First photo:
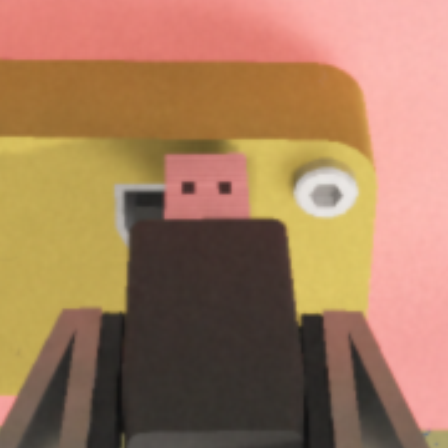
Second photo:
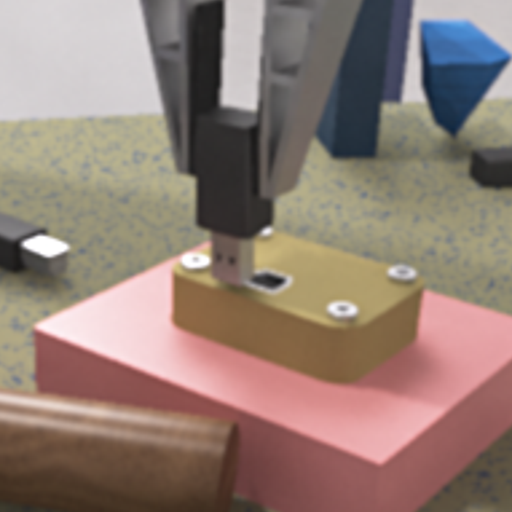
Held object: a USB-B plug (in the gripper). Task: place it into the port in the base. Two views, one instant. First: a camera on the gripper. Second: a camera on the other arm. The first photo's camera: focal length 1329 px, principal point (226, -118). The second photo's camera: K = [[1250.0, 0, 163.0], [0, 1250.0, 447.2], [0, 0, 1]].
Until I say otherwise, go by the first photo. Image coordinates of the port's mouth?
(165, 220)
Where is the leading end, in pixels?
(205, 182)
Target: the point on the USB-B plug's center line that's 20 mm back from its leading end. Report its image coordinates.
(209, 323)
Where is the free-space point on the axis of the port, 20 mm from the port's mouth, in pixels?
(157, 370)
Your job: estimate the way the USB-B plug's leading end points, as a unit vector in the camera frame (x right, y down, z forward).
[-0.03, -0.42, 0.91]
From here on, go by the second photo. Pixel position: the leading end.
(235, 277)
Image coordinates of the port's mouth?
(267, 280)
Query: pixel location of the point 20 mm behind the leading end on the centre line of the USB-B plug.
(234, 191)
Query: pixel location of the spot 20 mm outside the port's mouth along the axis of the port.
(272, 195)
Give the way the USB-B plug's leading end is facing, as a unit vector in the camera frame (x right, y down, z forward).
[0.04, 0.84, 0.54]
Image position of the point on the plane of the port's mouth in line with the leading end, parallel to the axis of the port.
(234, 284)
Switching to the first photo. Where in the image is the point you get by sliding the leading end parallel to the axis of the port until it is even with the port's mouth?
(205, 170)
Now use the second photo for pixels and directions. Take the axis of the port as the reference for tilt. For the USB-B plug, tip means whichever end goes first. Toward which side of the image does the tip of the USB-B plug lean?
Right
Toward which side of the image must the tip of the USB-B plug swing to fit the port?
Left
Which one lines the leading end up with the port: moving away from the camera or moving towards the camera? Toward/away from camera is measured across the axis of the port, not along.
away
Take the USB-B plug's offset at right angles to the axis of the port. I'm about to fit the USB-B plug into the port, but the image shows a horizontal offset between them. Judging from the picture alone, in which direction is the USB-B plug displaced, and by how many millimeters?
Left, 7.2 mm.
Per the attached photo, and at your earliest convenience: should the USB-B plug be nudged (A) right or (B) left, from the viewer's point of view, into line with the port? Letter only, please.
A
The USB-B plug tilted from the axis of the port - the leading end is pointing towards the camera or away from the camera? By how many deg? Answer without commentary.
1° away
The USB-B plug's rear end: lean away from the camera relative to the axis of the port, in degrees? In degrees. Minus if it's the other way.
-1
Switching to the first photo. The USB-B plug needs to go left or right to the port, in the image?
Left
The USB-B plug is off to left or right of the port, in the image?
Right
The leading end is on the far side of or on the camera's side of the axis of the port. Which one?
camera's side
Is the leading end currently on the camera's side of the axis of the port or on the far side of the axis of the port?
camera's side
